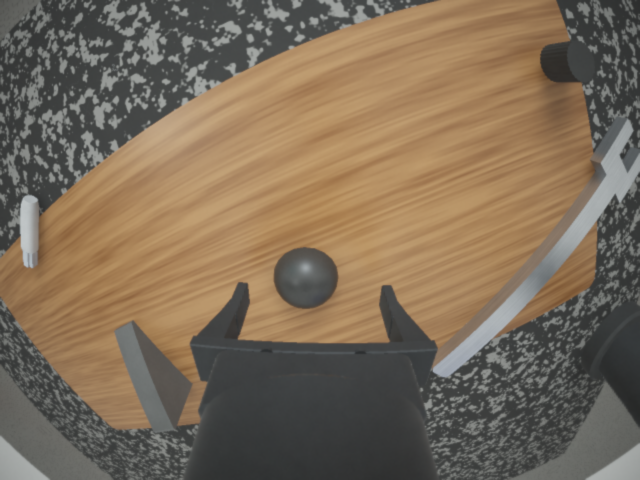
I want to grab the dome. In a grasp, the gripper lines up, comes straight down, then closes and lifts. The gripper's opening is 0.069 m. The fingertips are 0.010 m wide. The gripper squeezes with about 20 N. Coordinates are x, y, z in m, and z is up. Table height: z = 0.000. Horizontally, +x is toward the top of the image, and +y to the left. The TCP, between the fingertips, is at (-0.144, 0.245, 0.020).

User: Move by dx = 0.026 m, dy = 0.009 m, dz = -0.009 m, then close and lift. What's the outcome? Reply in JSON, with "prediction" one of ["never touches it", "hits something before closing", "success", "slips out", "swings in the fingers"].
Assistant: {"prediction": "never touches it"}

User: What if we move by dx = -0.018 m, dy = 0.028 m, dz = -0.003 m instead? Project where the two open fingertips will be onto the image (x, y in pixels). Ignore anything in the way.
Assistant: (206, 314) and (326, 320)

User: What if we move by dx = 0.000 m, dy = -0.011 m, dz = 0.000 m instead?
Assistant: (269, 293) and (399, 294)

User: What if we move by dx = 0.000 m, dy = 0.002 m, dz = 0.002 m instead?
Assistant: (244, 294) and (376, 297)

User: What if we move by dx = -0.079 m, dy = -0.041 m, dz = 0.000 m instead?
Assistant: (325, 390) and (424, 386)

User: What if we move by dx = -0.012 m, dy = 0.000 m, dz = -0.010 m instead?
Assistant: (254, 300) and (375, 303)

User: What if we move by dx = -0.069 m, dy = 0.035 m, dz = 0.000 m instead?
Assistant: (211, 375) and (314, 382)
